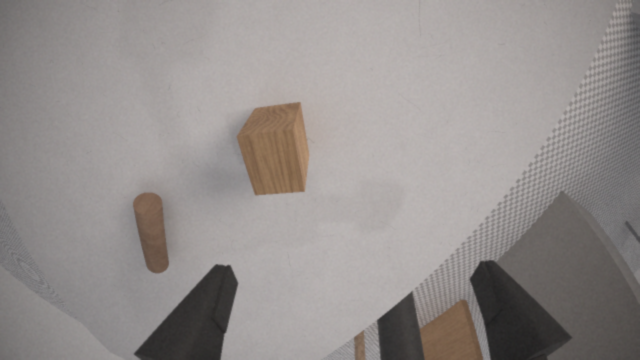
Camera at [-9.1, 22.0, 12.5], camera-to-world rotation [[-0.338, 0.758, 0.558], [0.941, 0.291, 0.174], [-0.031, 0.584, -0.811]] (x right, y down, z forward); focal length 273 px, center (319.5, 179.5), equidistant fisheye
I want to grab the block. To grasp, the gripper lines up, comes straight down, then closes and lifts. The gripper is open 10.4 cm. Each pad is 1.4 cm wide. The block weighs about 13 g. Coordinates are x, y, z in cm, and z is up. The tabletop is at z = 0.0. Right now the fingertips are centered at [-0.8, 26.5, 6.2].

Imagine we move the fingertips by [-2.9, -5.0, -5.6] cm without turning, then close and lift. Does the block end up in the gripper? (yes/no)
yes

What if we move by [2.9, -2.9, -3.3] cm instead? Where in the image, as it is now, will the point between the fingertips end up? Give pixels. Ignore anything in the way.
[283, 243]

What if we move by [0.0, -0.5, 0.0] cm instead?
[349, 275]

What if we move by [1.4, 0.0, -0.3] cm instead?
[345, 289]

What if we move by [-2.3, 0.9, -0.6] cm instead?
[406, 236]

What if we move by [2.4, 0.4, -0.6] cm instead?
[344, 295]

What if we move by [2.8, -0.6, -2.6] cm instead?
[322, 262]

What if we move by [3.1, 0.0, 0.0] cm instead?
[331, 310]
